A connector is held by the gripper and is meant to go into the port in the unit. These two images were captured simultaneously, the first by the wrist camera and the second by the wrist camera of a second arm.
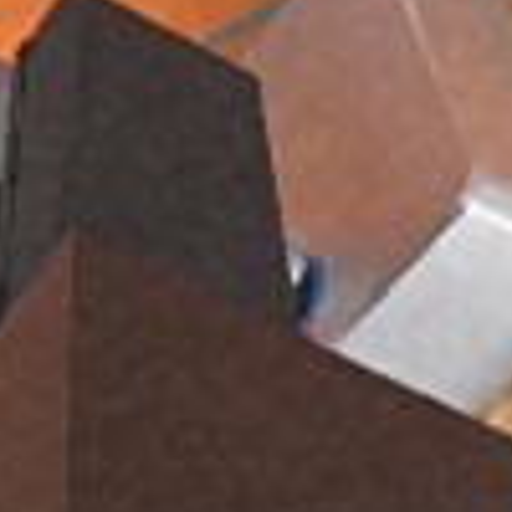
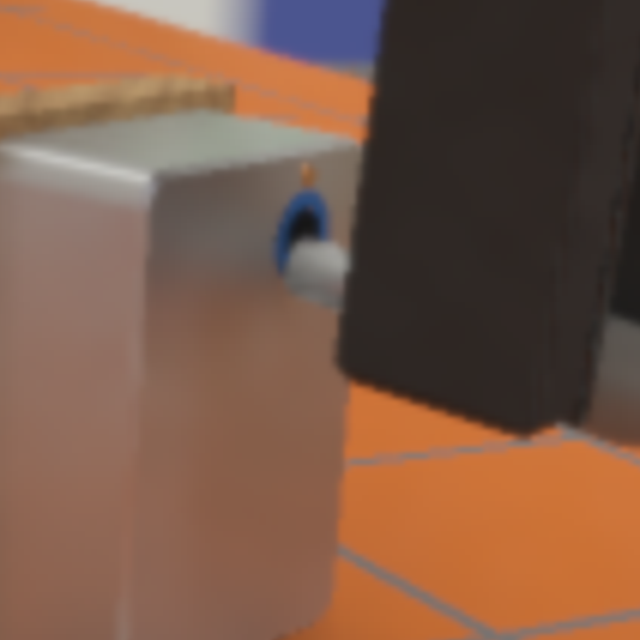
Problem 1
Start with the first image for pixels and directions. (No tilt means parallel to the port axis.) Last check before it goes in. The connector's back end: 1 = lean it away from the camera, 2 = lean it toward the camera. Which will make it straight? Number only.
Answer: 2
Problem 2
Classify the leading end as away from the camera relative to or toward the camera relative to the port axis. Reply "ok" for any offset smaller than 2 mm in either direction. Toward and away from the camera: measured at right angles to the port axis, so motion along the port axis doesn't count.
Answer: ok
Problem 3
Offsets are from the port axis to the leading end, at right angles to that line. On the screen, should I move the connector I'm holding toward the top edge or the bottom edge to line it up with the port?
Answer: bottom
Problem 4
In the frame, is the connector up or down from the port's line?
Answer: It's up from the line in the frame.
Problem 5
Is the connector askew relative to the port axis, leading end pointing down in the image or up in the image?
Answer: Down
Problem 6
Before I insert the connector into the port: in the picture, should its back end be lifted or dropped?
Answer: Dropped
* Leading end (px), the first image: (299, 269)
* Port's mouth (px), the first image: (296, 299)
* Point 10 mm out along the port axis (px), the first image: (210, 262)
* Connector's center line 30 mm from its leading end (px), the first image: (26, 133)
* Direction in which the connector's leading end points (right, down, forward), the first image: [0.87, 0.45, 0.21]
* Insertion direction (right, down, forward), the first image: [0.85, 0.40, 0.34]
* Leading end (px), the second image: (294, 263)
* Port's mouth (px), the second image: (302, 238)
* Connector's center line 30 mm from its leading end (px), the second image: (576, 367)
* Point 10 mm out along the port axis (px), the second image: (393, 257)
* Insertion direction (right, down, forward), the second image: [-0.85, -0.26, 0.45]
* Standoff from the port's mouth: 0.6 mm
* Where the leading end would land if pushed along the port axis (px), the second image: (289, 262)
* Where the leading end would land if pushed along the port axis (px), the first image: (304, 271)
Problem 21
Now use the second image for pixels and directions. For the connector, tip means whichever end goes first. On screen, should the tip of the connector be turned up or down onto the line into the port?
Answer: down
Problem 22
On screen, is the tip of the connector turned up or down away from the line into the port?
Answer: up
